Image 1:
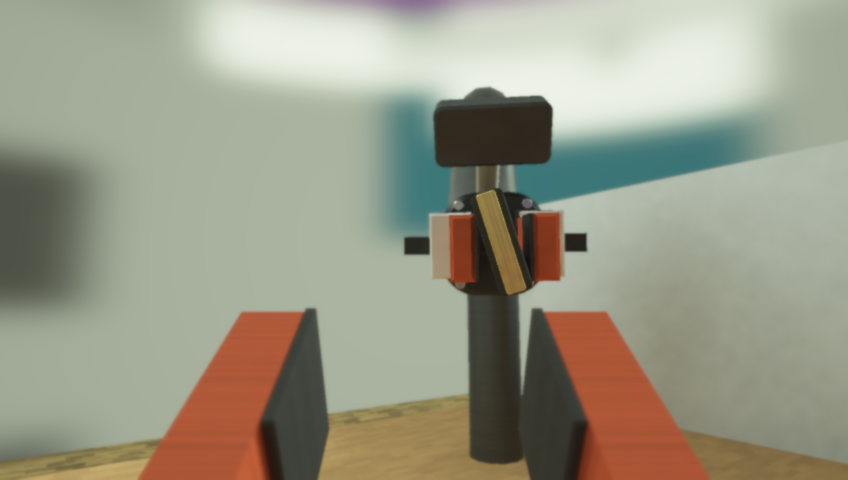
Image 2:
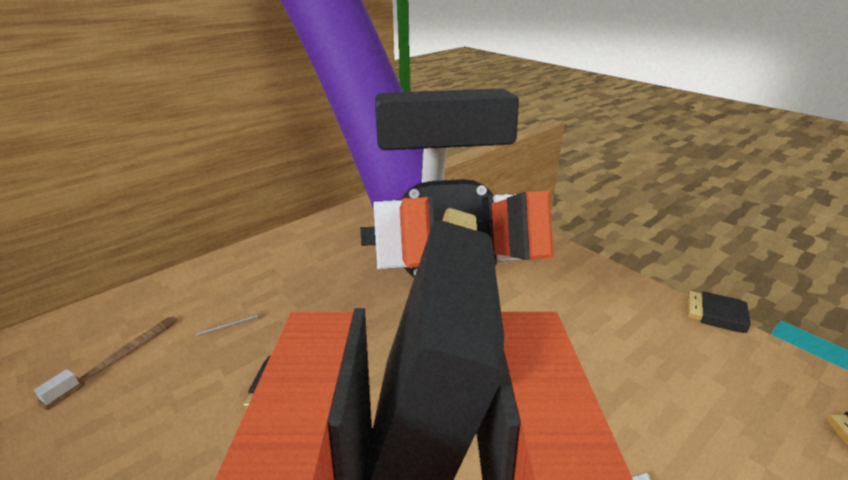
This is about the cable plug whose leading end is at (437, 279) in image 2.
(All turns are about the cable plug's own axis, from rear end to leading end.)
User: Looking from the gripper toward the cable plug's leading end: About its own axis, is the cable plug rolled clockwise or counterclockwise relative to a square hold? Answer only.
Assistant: clockwise
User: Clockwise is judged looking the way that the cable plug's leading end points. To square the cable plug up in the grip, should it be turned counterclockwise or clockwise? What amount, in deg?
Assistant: counterclockwise, 16.4°
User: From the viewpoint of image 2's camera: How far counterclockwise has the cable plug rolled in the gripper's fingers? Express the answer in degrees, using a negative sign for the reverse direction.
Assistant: -16.4
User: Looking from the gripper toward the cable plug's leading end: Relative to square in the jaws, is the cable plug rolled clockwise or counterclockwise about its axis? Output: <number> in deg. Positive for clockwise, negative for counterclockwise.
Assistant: 16.4
